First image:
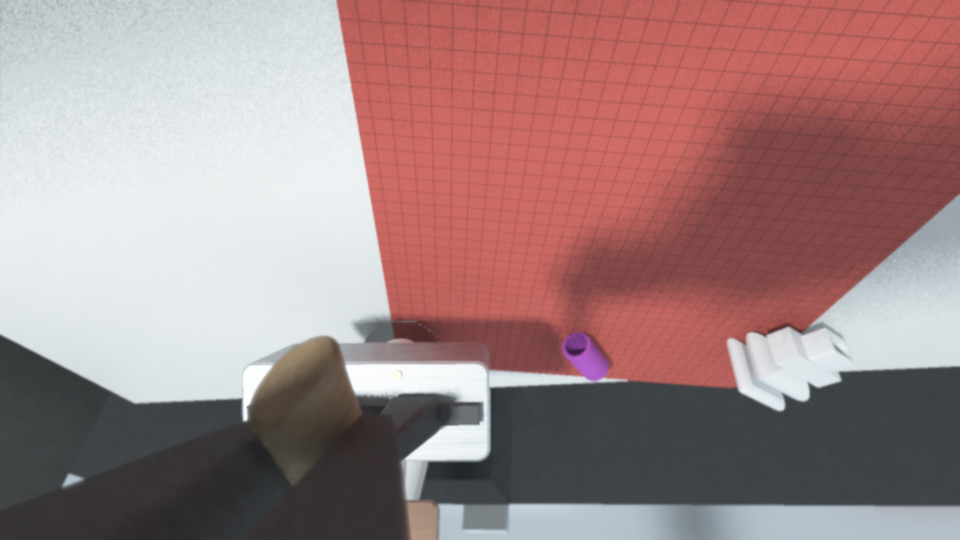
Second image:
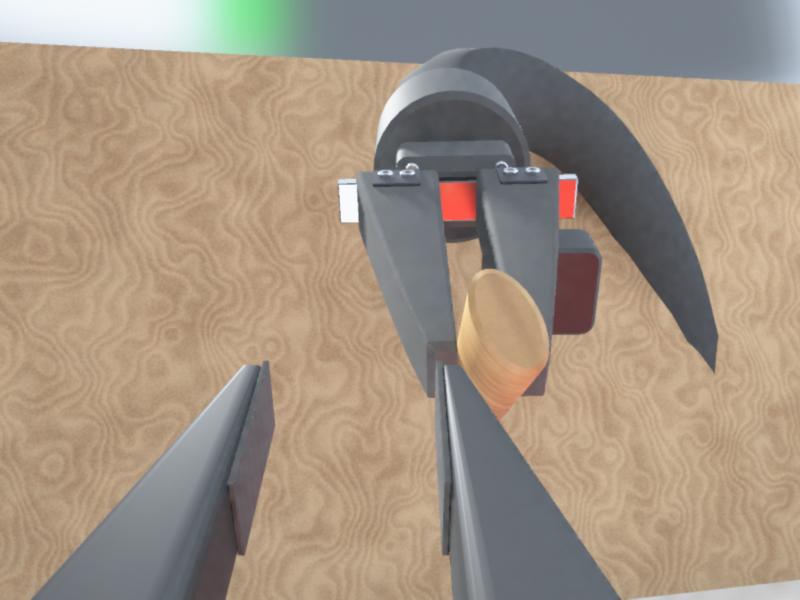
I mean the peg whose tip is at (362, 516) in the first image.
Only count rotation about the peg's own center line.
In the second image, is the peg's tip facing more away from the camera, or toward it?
Toward
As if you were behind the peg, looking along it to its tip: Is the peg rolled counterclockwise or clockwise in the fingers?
Clockwise
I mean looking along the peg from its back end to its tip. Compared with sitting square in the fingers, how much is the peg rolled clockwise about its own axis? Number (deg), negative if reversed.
25
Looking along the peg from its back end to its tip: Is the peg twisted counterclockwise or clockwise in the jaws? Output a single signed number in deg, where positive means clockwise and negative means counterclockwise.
25
